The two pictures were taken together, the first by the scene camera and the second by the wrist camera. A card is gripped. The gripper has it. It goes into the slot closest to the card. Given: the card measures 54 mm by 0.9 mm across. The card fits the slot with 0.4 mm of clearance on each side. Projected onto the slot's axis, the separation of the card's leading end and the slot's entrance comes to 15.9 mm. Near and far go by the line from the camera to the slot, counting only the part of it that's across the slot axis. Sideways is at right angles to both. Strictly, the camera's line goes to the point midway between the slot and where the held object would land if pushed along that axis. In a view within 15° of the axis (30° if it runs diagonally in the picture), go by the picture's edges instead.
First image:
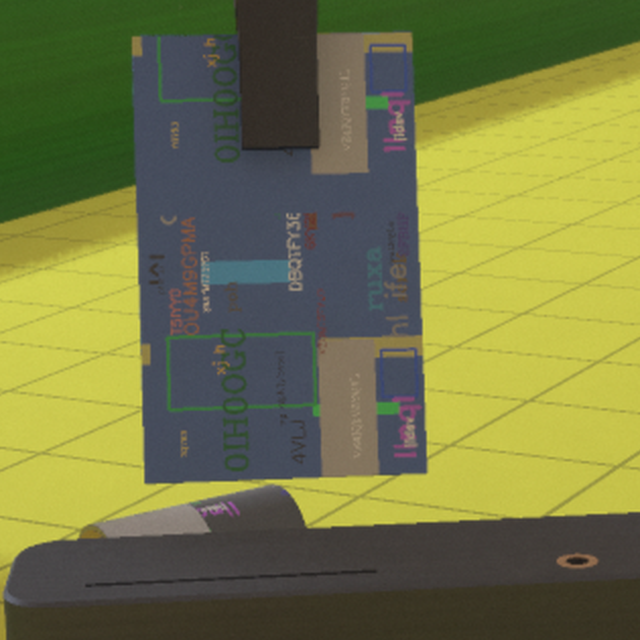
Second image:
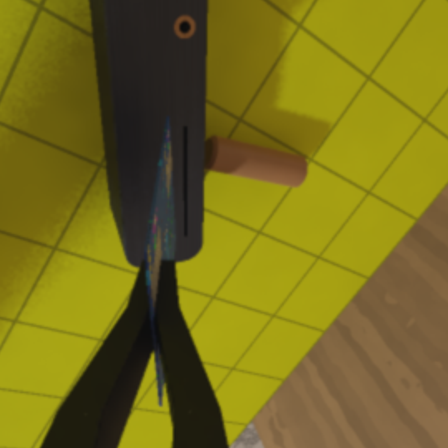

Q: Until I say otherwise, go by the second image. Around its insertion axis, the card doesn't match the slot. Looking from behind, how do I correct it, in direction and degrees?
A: Clockwise by 1.7°
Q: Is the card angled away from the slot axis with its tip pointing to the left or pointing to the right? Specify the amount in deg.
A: right, 15.2°
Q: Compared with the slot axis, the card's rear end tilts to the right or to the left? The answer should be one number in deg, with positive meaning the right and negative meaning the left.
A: -15.2
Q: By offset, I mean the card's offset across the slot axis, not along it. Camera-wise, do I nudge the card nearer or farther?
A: farther
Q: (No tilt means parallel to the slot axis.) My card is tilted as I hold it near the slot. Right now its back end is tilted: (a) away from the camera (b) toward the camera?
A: b
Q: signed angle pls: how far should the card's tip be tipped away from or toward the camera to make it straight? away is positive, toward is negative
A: -7.9°
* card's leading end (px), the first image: (286, 479)
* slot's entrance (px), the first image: (231, 578)
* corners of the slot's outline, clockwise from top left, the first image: (89, 583), (372, 569), (373, 572), (88, 586)
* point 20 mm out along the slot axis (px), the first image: (226, 476)
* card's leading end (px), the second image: (171, 181)
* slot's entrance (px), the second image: (185, 184)
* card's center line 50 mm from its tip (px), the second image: (163, 255)
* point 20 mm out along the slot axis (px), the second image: (198, 207)
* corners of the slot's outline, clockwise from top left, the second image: (183, 127), (187, 127), (187, 234), (183, 235)
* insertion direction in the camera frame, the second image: [-0.31, -0.53, 0.78]
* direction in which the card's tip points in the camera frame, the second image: [-0.02, -0.55, 0.84]
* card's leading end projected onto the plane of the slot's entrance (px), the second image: (162, 164)
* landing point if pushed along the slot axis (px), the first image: (290, 558)
